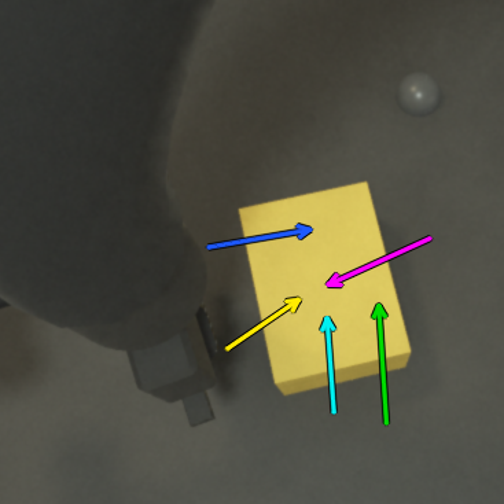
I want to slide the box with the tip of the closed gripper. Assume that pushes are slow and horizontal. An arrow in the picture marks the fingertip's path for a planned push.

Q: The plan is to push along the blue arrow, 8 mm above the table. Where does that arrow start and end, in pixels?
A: From [208, 247] to [309, 229]

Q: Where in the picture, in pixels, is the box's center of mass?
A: [324, 290]

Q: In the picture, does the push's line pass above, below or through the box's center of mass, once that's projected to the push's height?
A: Above it

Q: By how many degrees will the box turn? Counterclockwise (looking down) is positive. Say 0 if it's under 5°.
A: -36
